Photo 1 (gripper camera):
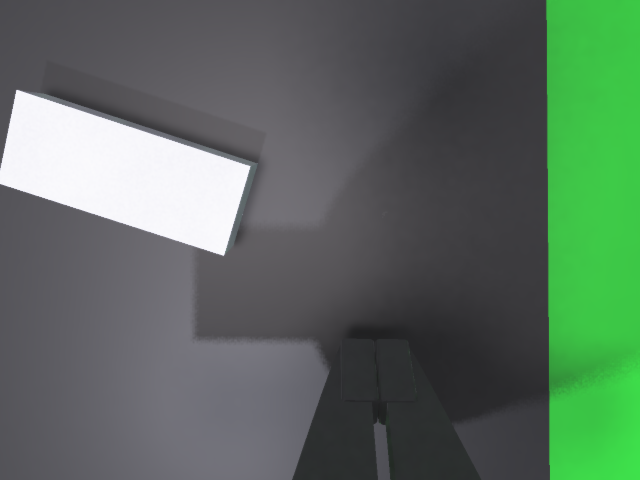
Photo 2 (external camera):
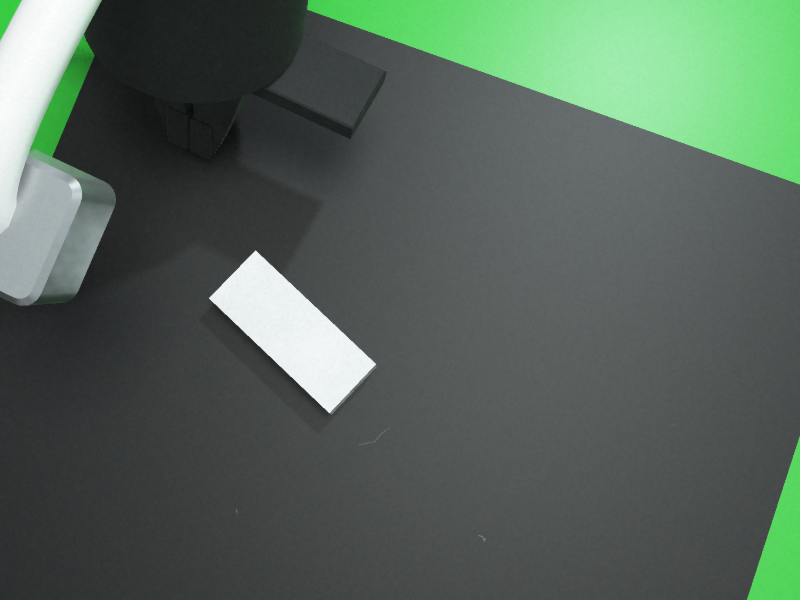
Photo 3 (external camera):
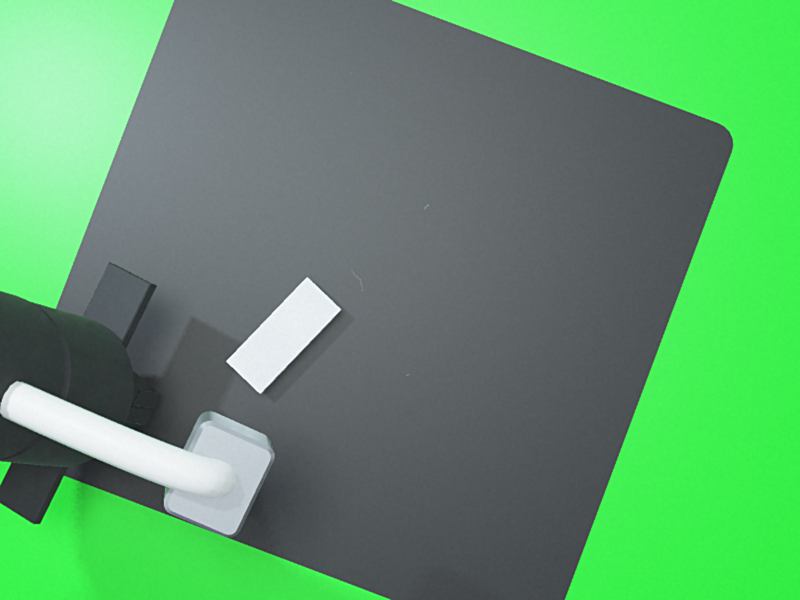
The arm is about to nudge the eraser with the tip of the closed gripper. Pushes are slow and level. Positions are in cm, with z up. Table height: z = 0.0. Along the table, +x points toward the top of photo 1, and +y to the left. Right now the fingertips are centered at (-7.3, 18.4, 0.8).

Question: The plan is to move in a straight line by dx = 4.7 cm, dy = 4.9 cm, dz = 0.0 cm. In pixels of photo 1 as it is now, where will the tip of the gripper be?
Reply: (169, 160)

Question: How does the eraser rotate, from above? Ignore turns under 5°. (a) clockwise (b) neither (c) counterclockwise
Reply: c

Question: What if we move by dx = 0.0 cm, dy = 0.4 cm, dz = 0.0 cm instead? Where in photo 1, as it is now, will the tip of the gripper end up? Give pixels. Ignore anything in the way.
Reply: (356, 350)

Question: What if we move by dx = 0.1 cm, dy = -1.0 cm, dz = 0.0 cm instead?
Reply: (413, 348)
